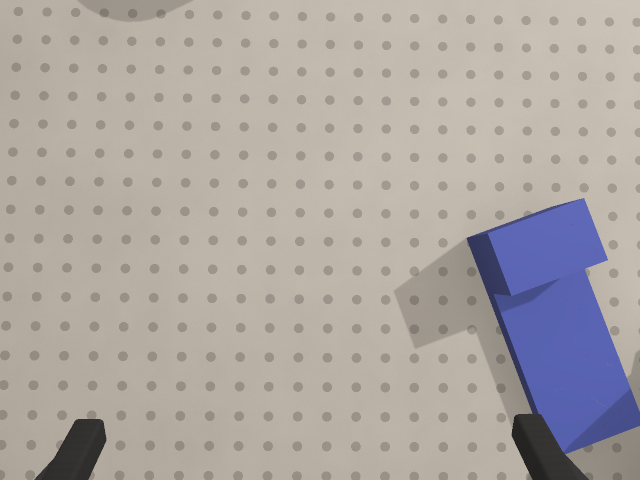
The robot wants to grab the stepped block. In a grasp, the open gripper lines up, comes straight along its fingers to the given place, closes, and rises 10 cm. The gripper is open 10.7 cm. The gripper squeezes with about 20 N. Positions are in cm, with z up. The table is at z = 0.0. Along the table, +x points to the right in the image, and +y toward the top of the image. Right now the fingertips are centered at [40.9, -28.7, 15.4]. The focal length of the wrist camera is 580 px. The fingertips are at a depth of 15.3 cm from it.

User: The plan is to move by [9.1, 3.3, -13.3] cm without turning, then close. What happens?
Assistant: It slips out as the fingers close.

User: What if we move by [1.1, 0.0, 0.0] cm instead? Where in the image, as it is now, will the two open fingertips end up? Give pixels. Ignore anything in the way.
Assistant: [147, 427] and [552, 423]

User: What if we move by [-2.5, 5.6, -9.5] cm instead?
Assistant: [126, 236] and [375, 235]

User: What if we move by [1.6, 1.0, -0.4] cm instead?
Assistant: [173, 388] and [565, 384]

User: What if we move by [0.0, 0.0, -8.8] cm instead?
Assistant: [180, 371] and [438, 369]

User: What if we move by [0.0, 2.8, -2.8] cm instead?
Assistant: [138, 315] and [479, 313]
